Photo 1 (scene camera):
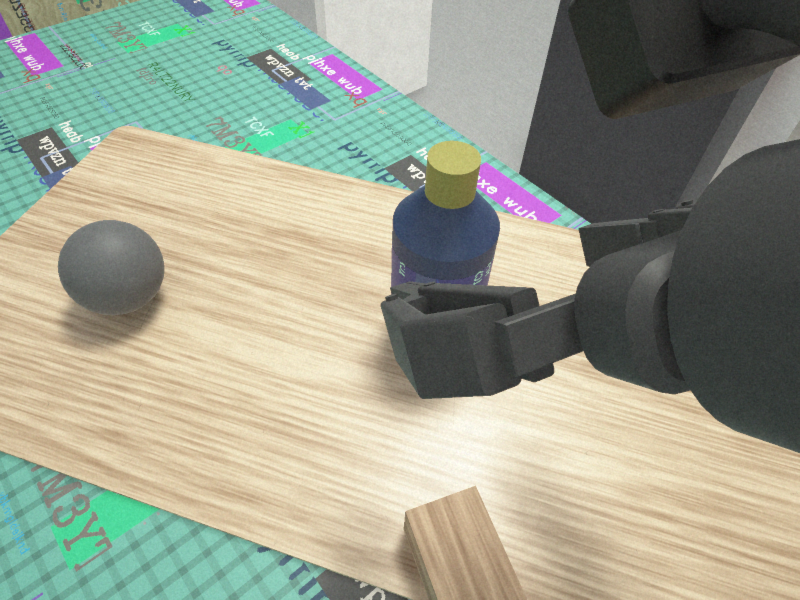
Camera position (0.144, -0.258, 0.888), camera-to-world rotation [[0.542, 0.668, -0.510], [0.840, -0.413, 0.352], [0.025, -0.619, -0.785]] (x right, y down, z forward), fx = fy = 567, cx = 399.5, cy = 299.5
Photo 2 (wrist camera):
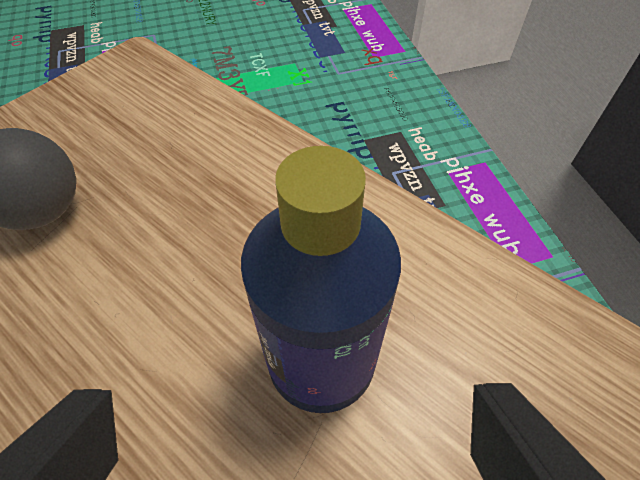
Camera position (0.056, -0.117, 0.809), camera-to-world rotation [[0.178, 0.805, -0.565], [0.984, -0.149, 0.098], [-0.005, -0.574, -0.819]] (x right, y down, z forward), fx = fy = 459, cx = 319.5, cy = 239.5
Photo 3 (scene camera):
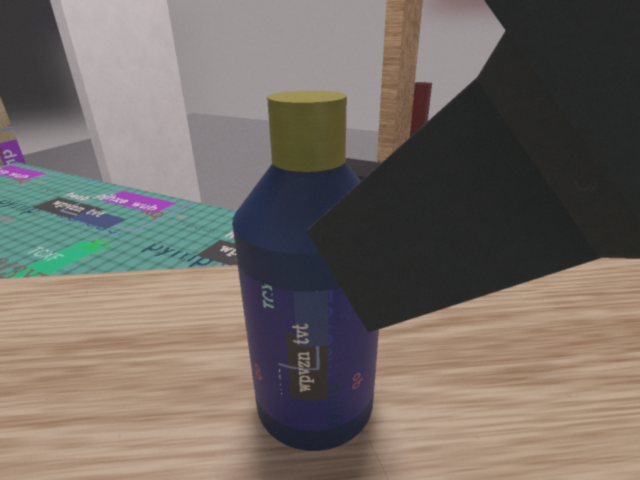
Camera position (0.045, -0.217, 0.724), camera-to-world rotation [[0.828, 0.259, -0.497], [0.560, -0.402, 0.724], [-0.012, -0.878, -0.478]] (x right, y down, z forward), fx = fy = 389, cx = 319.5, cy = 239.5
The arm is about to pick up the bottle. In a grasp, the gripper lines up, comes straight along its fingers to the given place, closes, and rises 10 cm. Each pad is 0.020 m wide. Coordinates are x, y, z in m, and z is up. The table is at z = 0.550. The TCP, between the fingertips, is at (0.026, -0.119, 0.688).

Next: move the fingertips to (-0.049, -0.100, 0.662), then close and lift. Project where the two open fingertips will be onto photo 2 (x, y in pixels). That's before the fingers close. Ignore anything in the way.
(204, 235) and (430, 232)

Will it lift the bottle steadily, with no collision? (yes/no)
yes
